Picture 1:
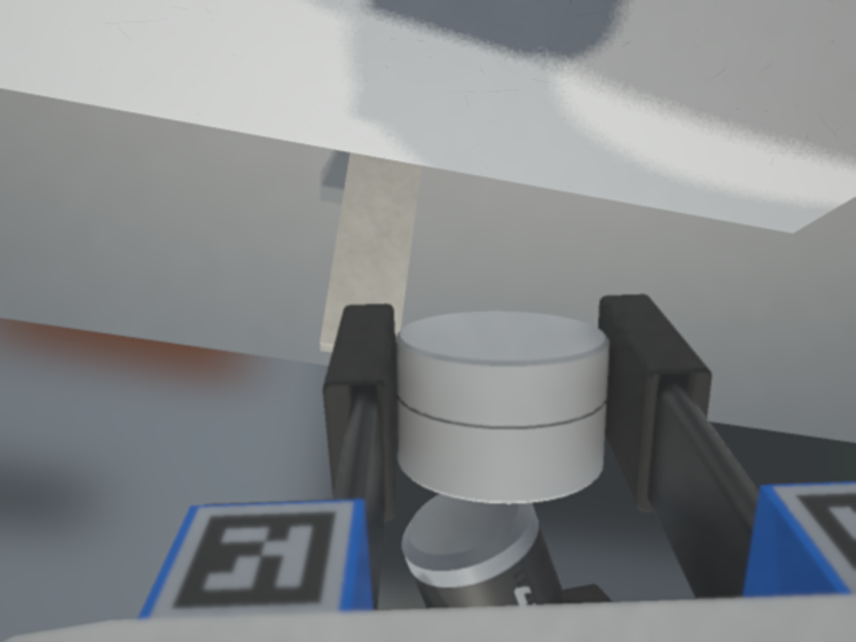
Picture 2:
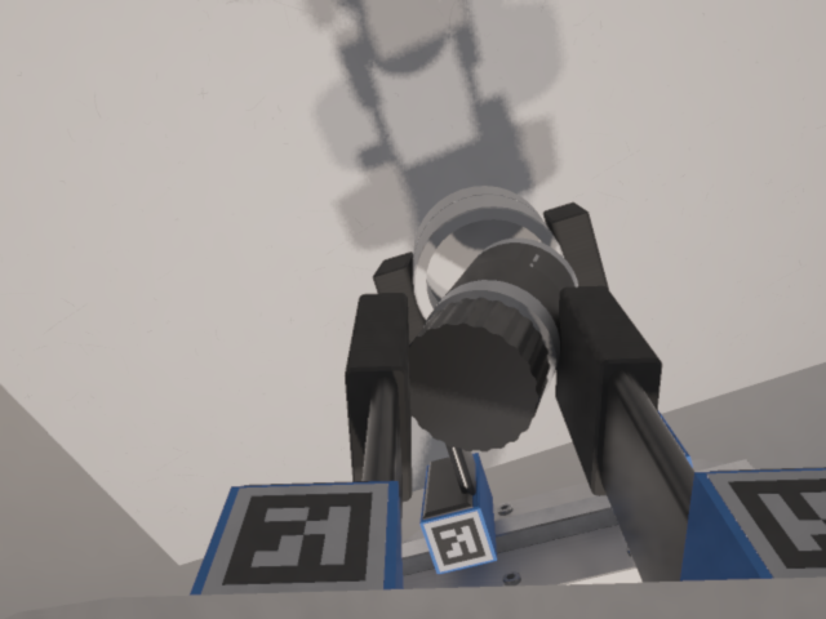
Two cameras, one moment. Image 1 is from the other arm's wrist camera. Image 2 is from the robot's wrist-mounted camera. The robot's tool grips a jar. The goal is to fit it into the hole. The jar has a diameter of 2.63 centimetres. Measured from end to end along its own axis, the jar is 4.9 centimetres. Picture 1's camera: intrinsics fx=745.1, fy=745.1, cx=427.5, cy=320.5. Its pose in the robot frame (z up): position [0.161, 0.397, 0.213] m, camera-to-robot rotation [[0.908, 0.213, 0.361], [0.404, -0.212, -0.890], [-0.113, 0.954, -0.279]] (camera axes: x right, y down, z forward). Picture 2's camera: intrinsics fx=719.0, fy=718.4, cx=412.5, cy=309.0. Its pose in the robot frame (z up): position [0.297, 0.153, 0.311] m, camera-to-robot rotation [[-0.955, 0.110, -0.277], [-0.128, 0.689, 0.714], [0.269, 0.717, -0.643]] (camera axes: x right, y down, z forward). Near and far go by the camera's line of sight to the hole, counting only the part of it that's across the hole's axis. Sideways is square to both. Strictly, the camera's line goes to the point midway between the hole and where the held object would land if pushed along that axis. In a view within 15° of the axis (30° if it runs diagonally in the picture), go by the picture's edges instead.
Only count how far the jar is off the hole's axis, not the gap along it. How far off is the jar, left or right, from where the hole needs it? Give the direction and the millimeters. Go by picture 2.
6.6 mm right
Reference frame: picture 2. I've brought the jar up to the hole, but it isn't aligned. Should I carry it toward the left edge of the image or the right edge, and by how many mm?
The left edge, 6.6 mm
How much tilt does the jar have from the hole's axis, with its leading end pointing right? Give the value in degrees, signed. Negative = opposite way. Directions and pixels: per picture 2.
19
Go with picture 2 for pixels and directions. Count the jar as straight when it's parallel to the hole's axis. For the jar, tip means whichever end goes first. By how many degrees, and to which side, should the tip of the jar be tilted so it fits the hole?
19° to the left
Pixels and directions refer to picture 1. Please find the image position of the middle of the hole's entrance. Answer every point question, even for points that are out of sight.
(499, 457)
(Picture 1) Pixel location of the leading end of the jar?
(463, 515)
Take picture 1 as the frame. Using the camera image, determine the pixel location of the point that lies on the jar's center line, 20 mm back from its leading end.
(495, 598)
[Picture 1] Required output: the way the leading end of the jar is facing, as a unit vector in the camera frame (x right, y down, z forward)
[-0.33, -0.90, -0.30]
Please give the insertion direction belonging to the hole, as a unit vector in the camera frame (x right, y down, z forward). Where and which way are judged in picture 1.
[-0.01, -0.97, -0.22]
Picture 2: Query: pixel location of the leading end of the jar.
(522, 290)
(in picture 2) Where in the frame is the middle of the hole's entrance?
(490, 281)
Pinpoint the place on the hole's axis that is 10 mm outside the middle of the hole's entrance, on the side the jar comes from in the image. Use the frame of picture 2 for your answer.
(494, 296)
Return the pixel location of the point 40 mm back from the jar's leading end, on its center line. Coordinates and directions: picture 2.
(479, 366)
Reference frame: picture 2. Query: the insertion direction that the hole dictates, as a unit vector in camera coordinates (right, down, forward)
[0.00, -0.37, 0.93]
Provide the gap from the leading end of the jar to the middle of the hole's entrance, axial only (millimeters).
11.8 mm
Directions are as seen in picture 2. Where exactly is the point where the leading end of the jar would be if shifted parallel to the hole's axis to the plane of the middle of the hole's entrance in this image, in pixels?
(515, 273)
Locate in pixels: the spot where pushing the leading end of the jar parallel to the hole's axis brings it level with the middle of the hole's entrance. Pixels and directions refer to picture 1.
(463, 457)
